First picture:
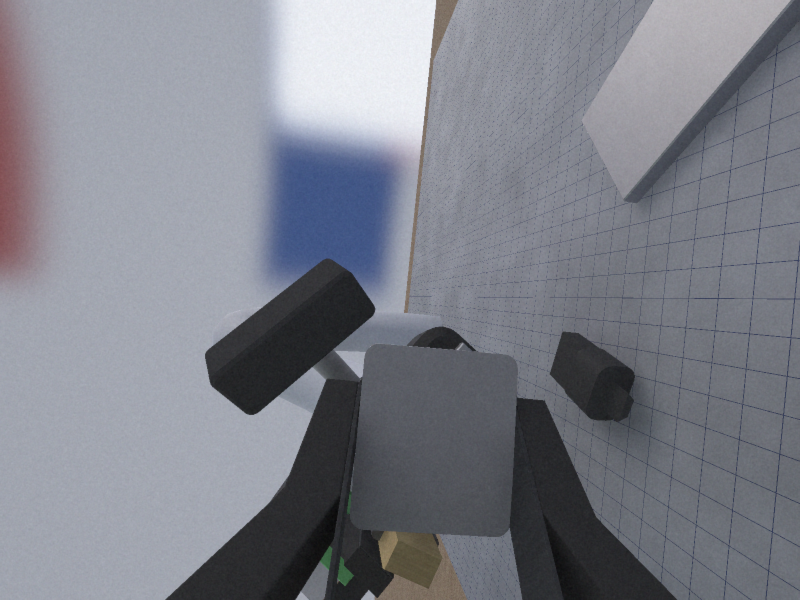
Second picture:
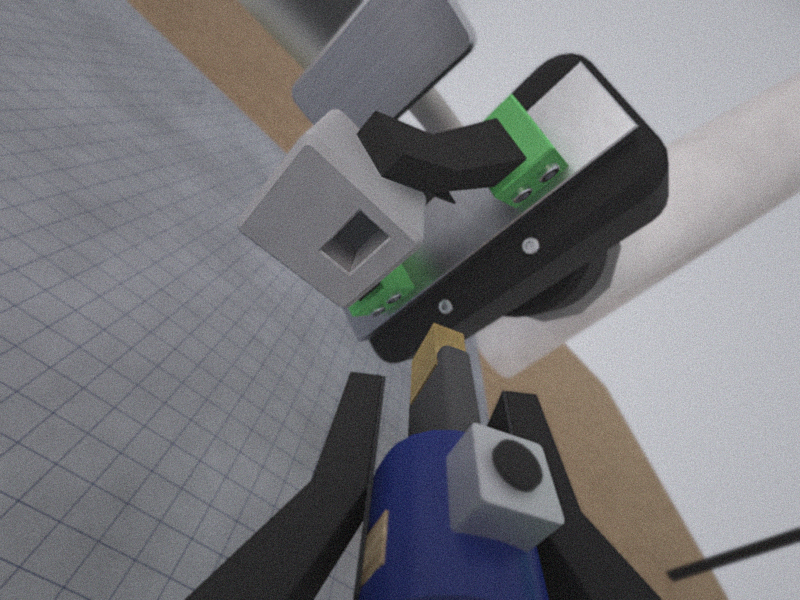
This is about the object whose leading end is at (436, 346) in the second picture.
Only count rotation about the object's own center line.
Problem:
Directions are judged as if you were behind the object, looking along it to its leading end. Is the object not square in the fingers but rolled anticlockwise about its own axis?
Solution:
No
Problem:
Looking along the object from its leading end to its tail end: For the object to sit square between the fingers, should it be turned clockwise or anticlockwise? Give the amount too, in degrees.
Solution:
16° clockwise
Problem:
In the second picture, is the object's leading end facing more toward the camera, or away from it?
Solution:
Away
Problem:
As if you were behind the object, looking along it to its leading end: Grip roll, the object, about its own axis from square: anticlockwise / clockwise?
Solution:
Clockwise
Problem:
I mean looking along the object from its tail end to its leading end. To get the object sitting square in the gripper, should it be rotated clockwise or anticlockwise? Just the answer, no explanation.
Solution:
Anticlockwise
